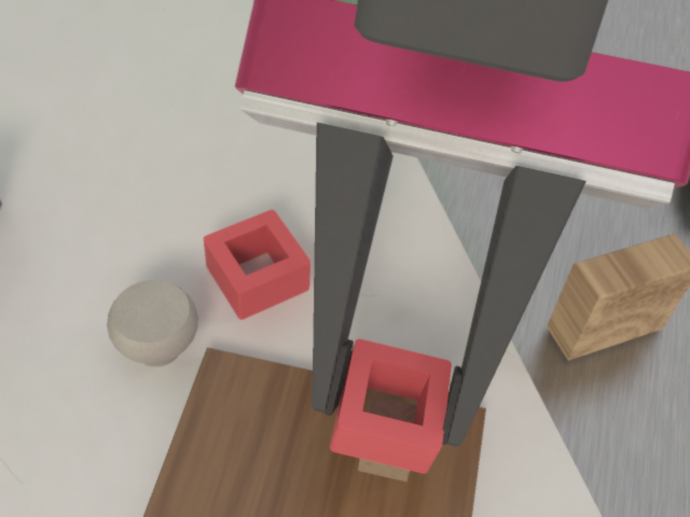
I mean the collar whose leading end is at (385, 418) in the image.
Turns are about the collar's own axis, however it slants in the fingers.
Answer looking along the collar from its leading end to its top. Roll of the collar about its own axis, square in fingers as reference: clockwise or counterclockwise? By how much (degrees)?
Clockwise, 4.0°
